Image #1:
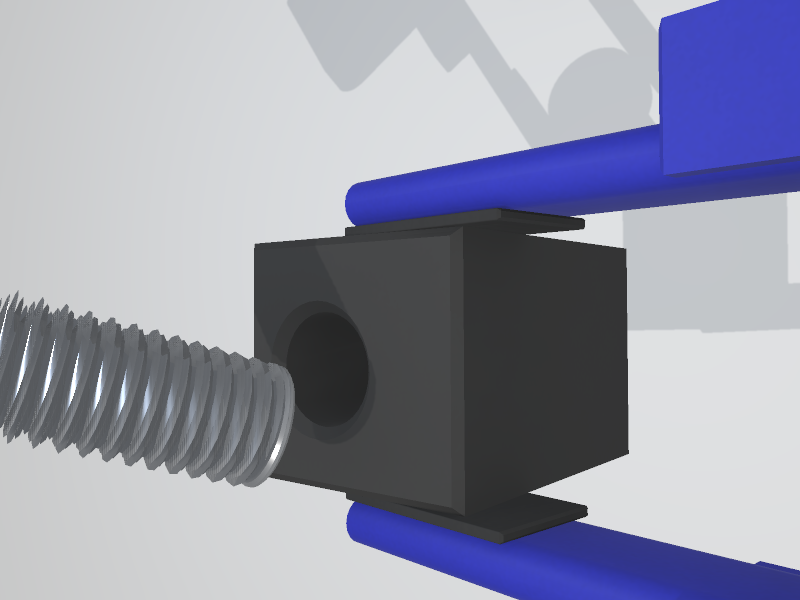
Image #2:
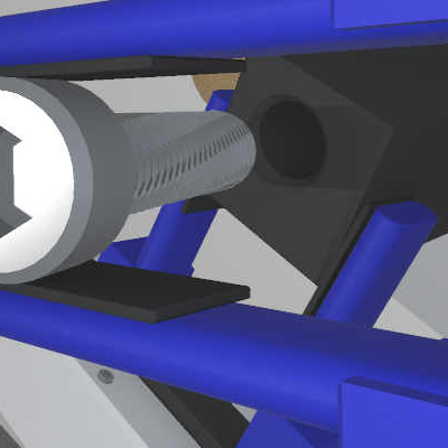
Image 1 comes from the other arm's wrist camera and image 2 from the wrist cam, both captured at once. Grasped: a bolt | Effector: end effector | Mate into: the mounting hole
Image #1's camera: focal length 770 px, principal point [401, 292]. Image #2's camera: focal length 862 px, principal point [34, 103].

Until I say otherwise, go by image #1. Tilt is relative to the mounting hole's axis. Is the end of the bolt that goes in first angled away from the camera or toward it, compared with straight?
toward

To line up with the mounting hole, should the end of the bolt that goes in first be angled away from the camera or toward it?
away

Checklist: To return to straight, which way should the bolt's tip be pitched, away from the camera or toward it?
The tip should be pitched 18° away from the camera.

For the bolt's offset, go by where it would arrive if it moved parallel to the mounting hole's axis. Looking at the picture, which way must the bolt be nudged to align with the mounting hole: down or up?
Up

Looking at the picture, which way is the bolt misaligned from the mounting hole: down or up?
Down

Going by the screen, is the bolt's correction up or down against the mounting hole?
The correction is up on the screen.

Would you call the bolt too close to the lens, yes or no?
Yes

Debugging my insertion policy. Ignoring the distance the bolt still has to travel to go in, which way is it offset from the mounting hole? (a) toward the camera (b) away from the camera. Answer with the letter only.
a

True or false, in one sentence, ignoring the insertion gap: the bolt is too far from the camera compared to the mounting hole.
False, it is not too far from the camera.

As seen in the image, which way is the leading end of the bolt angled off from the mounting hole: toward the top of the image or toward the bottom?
bottom
